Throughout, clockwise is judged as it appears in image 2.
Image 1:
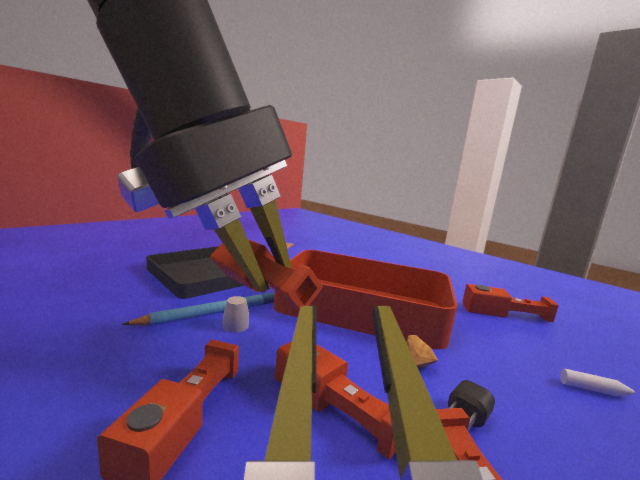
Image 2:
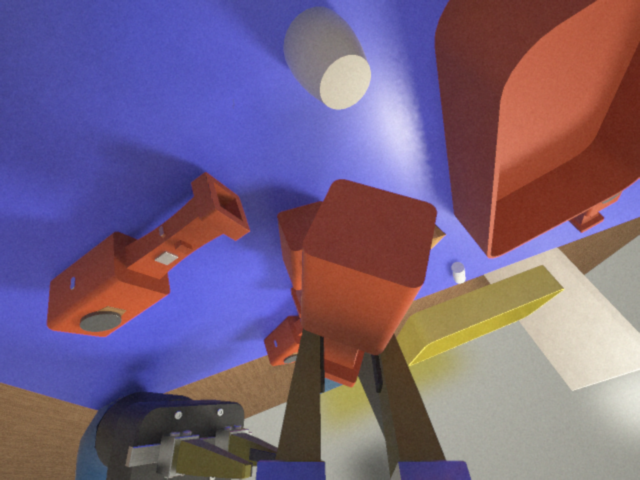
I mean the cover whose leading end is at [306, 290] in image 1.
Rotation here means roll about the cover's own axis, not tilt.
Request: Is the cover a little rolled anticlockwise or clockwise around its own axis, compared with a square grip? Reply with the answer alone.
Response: Clockwise

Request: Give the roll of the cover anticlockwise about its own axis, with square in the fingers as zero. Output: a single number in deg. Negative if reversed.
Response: -20
